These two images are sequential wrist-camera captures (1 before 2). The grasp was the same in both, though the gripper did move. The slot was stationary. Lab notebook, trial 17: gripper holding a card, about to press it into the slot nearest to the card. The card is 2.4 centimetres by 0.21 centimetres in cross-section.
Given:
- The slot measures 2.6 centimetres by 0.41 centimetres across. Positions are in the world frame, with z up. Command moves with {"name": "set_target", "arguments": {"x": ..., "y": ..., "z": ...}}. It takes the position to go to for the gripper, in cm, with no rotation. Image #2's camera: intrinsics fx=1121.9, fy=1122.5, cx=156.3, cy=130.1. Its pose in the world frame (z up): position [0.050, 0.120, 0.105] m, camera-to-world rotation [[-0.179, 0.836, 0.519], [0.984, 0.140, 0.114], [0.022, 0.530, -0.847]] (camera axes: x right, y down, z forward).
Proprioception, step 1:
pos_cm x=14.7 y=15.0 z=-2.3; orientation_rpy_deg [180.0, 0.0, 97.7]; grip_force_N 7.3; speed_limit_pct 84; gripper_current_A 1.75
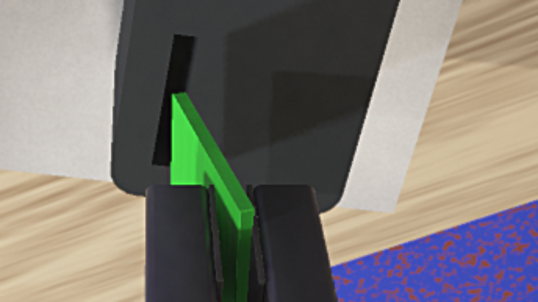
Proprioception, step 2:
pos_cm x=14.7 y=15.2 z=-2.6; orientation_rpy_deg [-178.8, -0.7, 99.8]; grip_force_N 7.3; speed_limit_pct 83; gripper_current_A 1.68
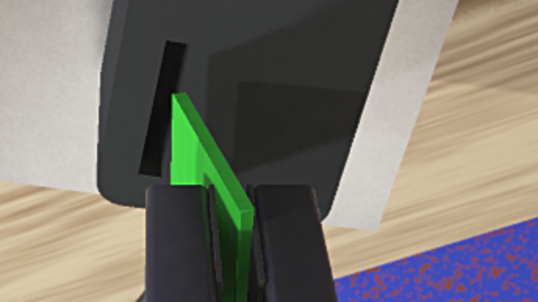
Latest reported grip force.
7.3 N
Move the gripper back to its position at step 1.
{"name": "set_target", "arguments": {"x": 14.7, "y": 15.0, "z": -2.3}}
